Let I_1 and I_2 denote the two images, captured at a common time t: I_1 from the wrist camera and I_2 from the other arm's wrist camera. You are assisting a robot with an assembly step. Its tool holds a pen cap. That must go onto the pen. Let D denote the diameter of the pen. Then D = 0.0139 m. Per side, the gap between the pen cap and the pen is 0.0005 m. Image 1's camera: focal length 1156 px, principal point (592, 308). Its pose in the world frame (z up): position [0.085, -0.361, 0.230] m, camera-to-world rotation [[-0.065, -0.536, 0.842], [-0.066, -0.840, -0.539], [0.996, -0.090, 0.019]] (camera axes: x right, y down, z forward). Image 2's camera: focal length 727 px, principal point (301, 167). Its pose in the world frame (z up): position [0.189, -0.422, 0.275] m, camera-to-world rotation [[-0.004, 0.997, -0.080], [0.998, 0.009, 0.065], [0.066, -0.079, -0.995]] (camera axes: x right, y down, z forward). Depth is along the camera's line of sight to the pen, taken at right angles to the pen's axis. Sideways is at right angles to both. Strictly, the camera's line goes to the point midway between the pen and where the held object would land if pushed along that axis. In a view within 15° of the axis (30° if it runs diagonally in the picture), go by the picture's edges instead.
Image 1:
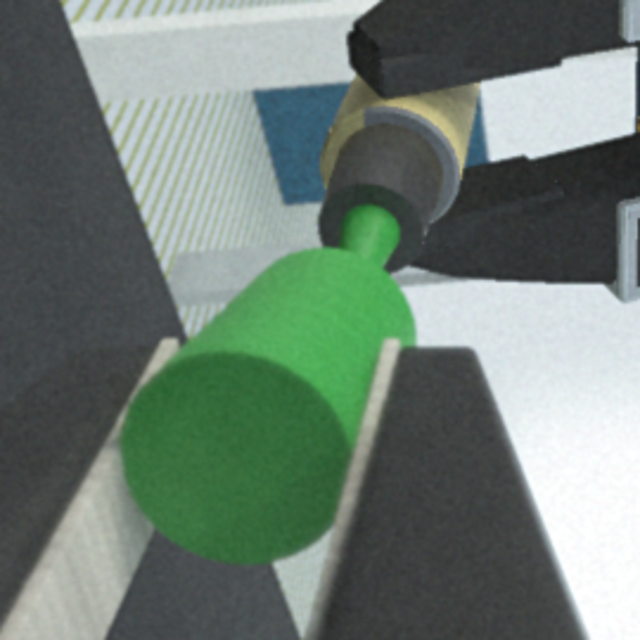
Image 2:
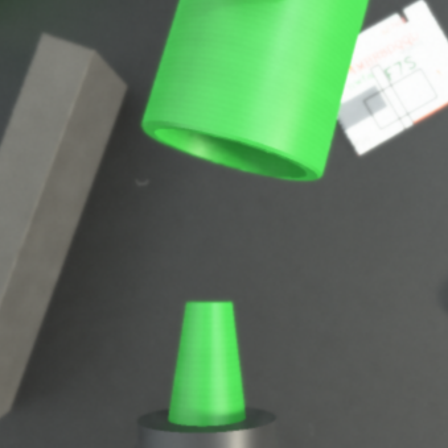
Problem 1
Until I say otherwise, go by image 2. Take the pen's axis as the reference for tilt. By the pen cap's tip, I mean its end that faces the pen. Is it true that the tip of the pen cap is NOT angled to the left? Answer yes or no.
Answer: no
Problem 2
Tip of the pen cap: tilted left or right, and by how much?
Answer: Left by 15°
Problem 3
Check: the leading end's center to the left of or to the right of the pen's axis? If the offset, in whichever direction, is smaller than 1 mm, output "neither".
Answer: Right
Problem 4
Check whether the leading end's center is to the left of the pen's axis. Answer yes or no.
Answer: No
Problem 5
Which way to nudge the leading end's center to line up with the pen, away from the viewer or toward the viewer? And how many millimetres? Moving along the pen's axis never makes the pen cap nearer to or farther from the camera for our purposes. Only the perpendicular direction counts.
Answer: 0 mm
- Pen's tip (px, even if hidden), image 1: (355, 276)
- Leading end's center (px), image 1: (329, 332)
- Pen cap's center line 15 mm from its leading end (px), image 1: (288, 388)
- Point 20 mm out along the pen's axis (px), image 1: (319, 384)
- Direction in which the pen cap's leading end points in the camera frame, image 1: [0.02, -0.31, 0.95]
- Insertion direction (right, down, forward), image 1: [0.00, -0.54, 0.84]
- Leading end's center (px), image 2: (231, 154)
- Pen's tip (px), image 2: (209, 302)
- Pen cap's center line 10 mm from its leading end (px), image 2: (259, 57)
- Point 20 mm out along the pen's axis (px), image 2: (213, 92)
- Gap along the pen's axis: 14 mm
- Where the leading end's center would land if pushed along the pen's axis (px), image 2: (229, 302)
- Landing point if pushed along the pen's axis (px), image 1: (353, 261)
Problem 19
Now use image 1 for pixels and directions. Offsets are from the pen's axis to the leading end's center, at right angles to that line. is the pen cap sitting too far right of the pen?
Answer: no
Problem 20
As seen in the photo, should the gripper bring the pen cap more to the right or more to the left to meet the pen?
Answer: It should bring it more to the right.
